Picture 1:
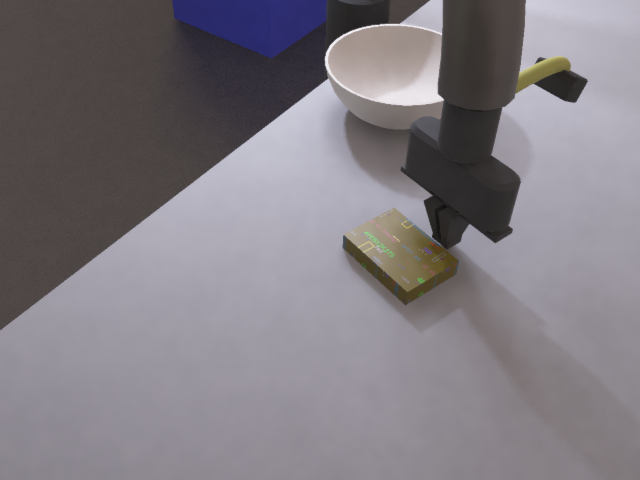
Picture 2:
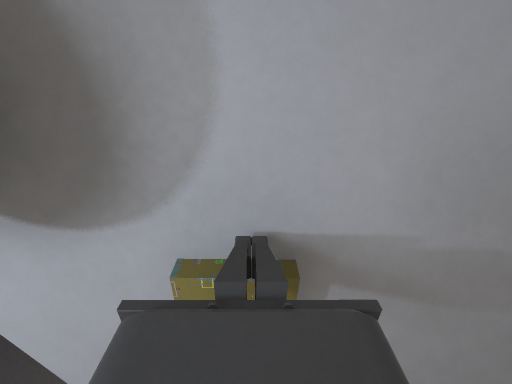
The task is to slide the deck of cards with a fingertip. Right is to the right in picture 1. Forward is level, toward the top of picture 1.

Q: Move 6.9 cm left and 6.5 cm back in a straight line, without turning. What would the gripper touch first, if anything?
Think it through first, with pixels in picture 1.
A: Path of the gripper's tip: (446, 239) to (378, 289)
Height above the table: 0.7 cm to 0.7 cm
After 0.7 cm, a finger hits the deck of cards at (426, 234).
Answer: The deck of cards
